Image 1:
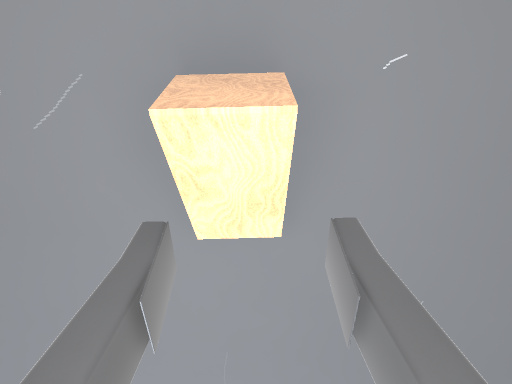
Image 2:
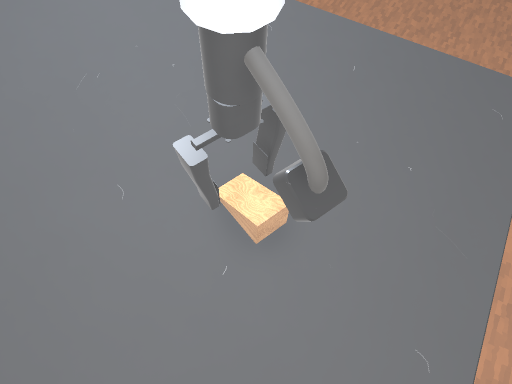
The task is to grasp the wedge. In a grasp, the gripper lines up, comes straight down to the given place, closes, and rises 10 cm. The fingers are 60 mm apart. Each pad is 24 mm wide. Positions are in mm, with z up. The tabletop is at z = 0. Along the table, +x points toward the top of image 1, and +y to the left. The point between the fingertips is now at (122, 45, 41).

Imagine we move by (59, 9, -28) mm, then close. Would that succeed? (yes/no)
yes

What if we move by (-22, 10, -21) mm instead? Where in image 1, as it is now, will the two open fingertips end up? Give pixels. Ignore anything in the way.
(165, 252) and (292, 249)

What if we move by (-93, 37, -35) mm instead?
(143, 326) and (240, 324)

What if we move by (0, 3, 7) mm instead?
(162, 258) and (324, 255)

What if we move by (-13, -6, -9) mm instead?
(195, 254) and (334, 251)
